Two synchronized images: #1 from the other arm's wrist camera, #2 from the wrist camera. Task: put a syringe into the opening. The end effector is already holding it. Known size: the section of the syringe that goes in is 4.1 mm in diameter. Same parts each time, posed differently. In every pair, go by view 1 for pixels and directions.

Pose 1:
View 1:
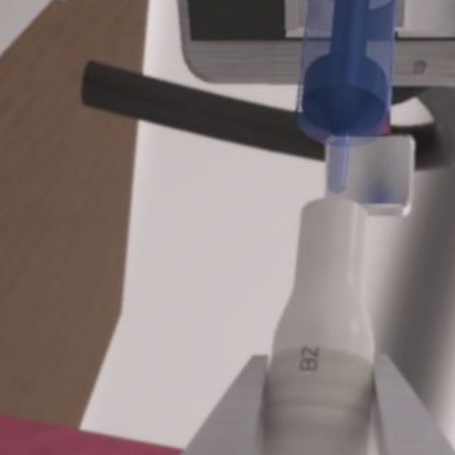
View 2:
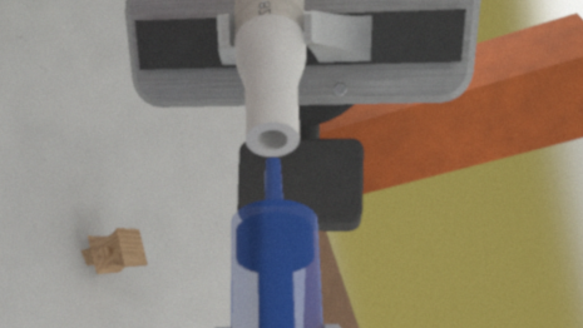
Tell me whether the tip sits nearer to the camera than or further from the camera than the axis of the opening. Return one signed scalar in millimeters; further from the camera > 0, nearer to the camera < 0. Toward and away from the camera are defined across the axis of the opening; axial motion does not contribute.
0.0
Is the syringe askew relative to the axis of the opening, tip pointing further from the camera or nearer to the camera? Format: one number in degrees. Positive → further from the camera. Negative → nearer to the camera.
0
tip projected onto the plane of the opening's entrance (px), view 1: [334, 215]

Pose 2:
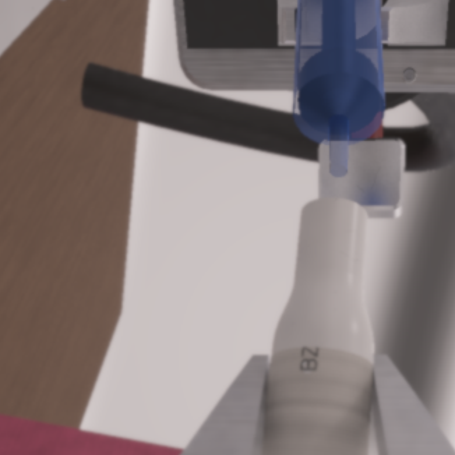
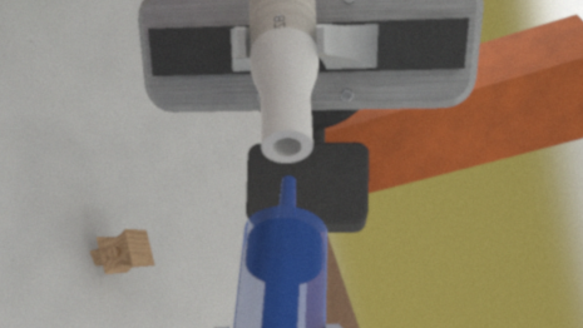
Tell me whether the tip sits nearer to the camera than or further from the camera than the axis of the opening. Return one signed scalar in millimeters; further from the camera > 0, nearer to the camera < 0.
-0.1
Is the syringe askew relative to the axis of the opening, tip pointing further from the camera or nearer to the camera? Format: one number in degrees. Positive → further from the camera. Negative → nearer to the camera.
-10
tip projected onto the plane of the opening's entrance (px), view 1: [335, 215]

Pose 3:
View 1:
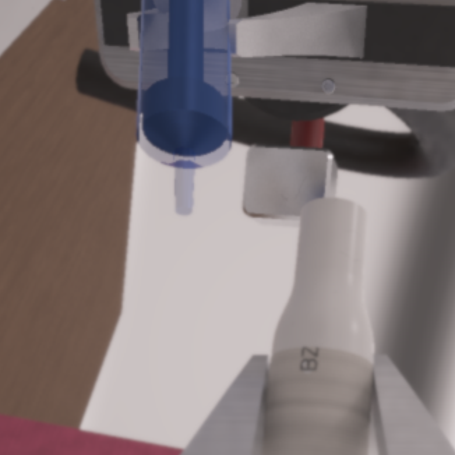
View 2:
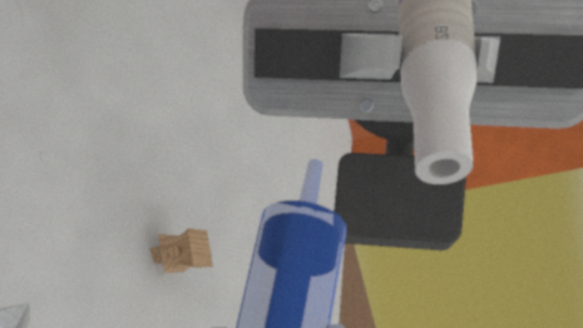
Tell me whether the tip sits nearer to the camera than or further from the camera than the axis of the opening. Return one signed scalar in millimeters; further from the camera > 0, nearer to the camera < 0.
7.1
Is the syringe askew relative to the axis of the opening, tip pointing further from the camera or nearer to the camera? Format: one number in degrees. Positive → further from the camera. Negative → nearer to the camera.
-2
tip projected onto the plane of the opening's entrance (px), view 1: [183, 212]

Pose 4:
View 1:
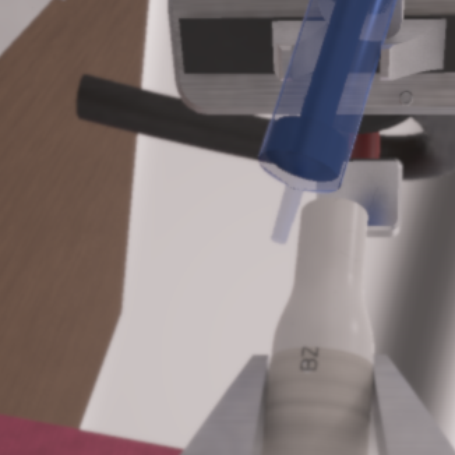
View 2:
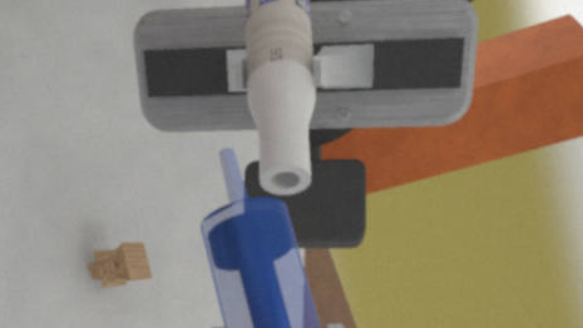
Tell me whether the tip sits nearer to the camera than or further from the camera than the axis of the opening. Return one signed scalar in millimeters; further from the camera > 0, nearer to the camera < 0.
17.3
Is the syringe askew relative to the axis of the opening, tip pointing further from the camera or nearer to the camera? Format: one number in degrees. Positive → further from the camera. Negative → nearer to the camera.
10
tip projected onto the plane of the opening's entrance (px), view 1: [276, 252]
